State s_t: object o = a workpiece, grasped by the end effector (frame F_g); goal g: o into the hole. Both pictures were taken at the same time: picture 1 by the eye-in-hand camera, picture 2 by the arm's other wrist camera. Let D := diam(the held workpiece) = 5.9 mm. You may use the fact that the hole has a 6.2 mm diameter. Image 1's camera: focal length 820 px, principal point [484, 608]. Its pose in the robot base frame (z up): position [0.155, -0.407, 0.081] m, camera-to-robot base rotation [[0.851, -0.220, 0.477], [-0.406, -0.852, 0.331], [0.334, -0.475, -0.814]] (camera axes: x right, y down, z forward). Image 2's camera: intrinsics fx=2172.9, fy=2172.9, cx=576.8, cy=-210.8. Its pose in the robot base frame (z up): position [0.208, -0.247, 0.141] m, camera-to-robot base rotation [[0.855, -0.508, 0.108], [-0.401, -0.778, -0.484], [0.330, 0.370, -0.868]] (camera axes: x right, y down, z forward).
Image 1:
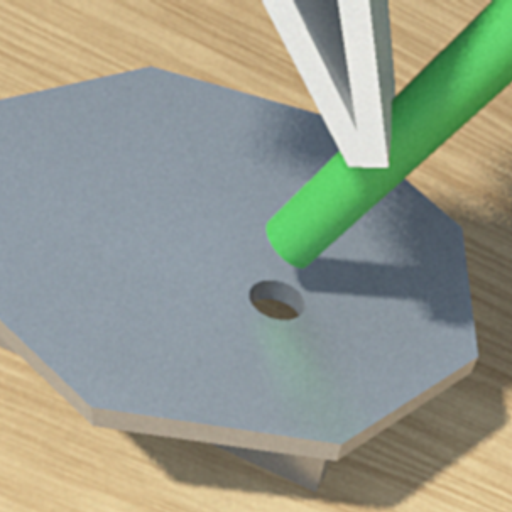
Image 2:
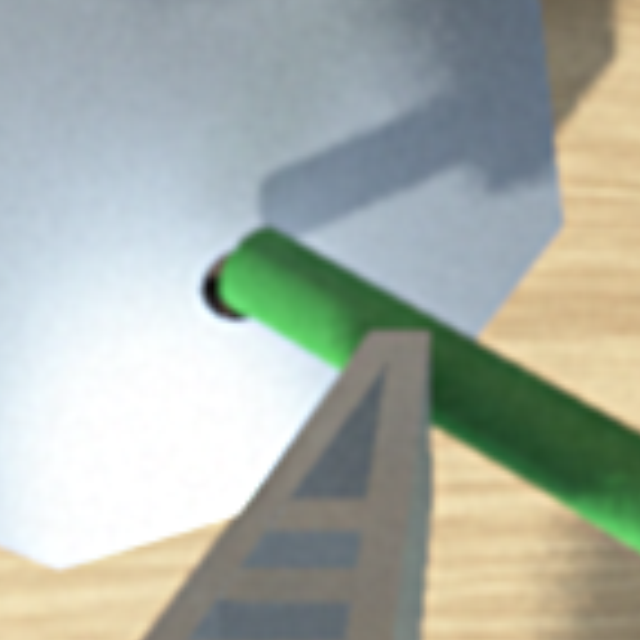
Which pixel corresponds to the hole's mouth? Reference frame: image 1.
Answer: [277, 299]

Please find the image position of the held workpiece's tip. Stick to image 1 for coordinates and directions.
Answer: [288, 243]

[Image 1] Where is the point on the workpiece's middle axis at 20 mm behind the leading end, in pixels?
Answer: [417, 122]

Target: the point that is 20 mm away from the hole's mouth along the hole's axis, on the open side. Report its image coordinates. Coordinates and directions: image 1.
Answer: [305, 130]

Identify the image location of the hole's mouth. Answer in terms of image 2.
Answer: [243, 284]

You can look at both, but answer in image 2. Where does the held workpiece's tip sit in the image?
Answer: [254, 267]

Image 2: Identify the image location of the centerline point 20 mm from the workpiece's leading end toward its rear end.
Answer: [469, 391]

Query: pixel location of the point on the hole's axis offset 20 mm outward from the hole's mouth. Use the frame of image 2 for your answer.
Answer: [307, 467]

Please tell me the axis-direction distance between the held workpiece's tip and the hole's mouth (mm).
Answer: 4.3

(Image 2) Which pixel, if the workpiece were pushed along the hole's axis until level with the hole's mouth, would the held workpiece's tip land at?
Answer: [242, 232]

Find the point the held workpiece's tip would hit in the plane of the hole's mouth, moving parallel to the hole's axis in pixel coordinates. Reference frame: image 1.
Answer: [283, 275]

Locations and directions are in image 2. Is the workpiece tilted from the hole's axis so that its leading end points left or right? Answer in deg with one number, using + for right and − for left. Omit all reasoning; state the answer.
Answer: -29

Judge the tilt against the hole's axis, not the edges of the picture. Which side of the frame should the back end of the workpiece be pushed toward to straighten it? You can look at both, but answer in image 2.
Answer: Left

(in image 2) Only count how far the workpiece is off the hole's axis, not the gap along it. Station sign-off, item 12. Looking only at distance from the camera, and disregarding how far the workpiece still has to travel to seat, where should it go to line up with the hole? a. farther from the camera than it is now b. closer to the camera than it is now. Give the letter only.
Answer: a

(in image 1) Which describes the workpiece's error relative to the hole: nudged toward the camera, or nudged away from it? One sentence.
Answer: It's nudged away from the camera.

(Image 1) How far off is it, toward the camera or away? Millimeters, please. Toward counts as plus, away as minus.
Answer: -4.2 mm
